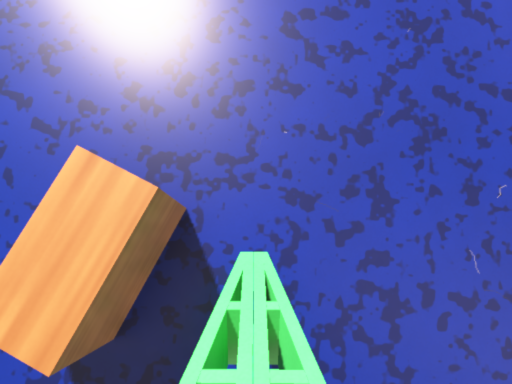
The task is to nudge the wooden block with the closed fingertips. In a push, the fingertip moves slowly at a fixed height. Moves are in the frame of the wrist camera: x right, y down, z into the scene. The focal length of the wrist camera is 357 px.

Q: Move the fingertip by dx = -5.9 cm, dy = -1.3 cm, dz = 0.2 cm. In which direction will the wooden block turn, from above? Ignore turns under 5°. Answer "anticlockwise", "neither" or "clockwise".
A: anticlockwise
